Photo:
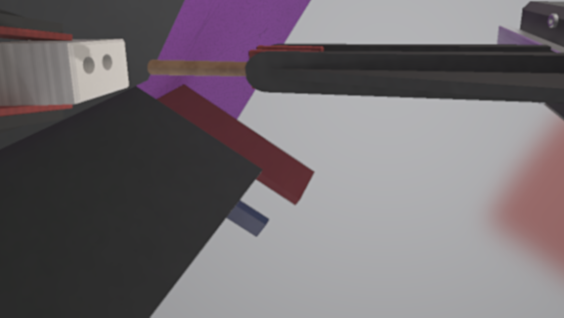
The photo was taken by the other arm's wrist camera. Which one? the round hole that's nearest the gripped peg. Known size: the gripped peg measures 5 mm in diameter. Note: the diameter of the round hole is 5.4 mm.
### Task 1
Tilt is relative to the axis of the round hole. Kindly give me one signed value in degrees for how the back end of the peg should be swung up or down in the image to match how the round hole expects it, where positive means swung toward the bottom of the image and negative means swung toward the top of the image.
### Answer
-2.2°
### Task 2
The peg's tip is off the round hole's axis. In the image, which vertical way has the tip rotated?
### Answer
Up
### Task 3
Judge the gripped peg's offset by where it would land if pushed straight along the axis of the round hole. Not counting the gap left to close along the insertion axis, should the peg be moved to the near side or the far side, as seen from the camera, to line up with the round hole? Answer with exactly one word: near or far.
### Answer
far
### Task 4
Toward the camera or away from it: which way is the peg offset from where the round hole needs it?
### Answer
Toward
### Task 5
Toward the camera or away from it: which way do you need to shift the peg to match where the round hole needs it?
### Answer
Away
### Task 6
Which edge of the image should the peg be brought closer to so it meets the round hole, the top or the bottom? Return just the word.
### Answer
top
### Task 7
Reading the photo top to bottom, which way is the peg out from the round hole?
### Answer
Toward the bottom
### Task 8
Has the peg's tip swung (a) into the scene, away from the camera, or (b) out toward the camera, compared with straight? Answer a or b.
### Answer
a
